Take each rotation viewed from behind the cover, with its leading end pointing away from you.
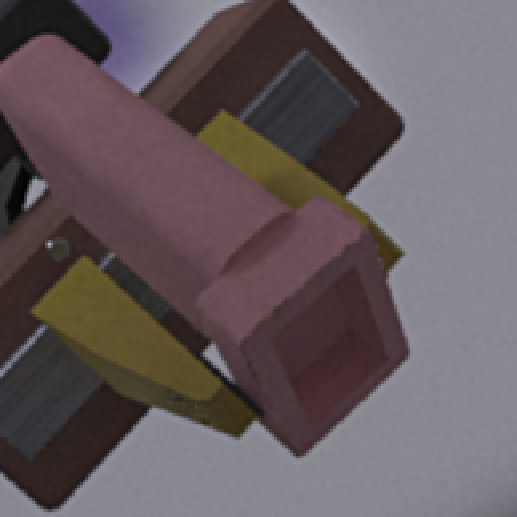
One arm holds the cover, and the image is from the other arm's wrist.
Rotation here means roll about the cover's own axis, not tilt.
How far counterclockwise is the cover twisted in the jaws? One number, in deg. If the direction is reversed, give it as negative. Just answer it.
10
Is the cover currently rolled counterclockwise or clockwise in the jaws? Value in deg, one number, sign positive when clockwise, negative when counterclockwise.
-10
